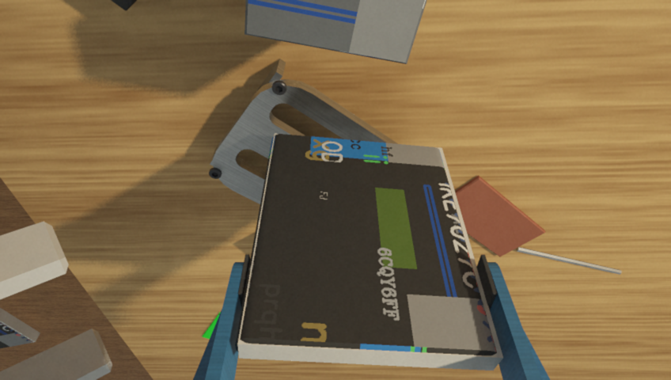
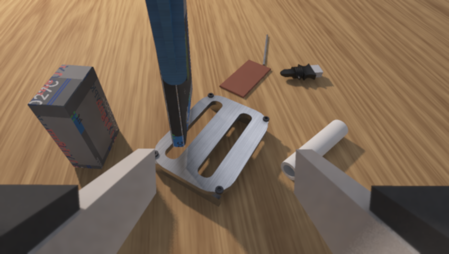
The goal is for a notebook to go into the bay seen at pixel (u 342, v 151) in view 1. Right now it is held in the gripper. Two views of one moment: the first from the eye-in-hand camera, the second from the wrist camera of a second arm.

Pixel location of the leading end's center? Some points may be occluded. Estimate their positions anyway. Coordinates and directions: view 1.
[356, 148]
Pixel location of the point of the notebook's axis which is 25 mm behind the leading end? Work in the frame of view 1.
[359, 189]
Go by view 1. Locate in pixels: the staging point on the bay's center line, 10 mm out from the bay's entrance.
[341, 166]
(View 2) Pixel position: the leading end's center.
[183, 114]
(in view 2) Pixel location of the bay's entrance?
[196, 126]
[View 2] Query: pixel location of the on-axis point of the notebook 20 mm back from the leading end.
[181, 95]
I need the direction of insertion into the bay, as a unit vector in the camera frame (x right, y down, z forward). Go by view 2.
[-0.04, 0.68, 0.74]
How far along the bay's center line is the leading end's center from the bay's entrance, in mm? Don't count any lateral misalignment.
9.4 mm
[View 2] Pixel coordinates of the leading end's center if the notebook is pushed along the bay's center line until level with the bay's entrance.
[184, 122]
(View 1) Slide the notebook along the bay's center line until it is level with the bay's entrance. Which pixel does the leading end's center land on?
[356, 134]
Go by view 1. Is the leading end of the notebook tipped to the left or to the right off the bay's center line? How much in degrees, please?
1.4° left
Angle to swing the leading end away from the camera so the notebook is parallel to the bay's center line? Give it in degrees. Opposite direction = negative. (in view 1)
0.1
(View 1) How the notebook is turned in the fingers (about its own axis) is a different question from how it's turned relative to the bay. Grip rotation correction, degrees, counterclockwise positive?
+6.1°
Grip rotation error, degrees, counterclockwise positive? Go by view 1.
-6.1°
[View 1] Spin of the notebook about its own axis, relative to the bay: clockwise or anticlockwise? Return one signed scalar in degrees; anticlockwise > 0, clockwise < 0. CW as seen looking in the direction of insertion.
30.8
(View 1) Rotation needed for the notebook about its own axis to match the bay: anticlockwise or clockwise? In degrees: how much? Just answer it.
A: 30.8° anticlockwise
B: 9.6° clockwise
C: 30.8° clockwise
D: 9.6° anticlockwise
C
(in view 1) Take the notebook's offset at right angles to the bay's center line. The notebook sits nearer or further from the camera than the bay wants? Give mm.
Nearer, 9.4 mm.
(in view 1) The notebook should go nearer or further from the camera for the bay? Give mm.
Further, 9.4 mm.
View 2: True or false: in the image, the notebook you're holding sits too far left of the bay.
True
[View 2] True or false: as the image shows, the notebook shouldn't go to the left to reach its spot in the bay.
True
